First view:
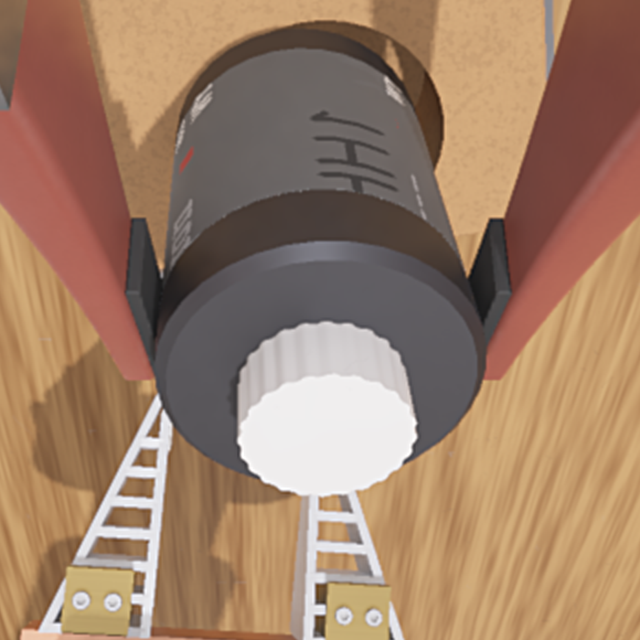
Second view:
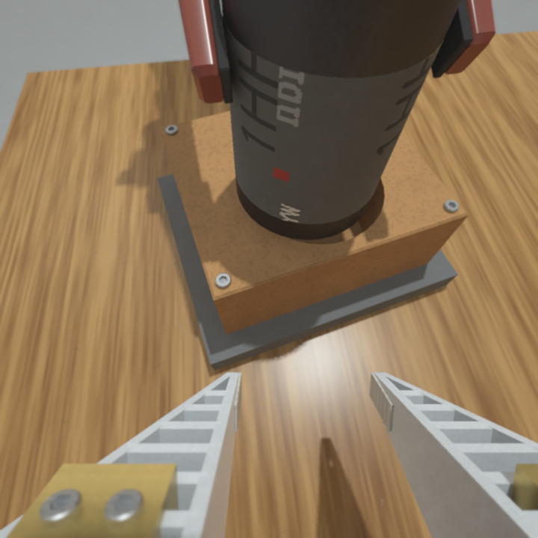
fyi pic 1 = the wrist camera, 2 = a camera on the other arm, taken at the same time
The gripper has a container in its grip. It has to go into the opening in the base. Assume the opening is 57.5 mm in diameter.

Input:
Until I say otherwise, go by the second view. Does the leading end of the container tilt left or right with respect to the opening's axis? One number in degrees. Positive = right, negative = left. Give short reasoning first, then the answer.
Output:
Leading end at [302, 186]
50 mm back along its center line: [322, 70]
If it were straight, that would be at [317, 69]
The difference has a component of 5.5 px right
At about 3.43 px/mm, that's 5.5 / 3.43 = 1.6 mm
Its back end leans asin(1.6 / 50) = 2° that way, so its leading end points left
Answer: -2

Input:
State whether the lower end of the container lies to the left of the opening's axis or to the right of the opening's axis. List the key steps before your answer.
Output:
Leading end at [302, 186], opening at [316, 187]
Gap along the axis ≈ 1.0 mm
Pushed straight in, it lands at [302, 188]
Its miss has a component of 13.5 px left
Scale that way ≈ 2.36 px/mm
Offset = 13.5 / 2.36 = 5.7 mm
Answer: Left

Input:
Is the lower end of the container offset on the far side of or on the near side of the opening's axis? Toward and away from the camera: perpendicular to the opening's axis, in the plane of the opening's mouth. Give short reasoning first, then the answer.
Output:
The second view: leading end at [302, 186], opening at [316, 187]
The first view: leading end at [297, 141], opening at [322, 140]
Let g be the gap along the axis, d the offset away from the second view's camera, and s the offset to the right in the second view
s ≈ -5.7 mm
In the second view it looks -0.6 mm out along the axis: 0.67 g + 0.74 d + 0.02 s = -0.6
In the first view it looks -0.3 mm out along the axis: 0.48 g - 0.8 d + 0.36 s = -0.3
Solving: g = 1.0 mm, d = -1.6 mm
Answer: Near side

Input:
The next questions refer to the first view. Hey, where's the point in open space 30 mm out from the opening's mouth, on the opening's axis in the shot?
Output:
[328, 210]

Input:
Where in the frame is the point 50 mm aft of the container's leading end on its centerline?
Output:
[310, 270]

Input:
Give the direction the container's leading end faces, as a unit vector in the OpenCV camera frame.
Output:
[-0.05, -0.66, 0.75]

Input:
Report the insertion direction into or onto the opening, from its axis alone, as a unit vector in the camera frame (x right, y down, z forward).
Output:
[-0.02, -0.66, 0.75]

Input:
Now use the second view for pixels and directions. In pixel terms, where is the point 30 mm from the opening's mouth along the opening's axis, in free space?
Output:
[326, 128]

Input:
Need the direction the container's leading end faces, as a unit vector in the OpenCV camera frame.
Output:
[-0.02, 0.47, 0.88]

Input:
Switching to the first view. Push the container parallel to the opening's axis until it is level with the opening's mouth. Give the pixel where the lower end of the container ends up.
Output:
[296, 139]

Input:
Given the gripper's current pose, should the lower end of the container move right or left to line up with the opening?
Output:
Right

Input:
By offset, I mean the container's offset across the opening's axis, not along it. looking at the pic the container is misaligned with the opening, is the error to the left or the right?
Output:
to the left
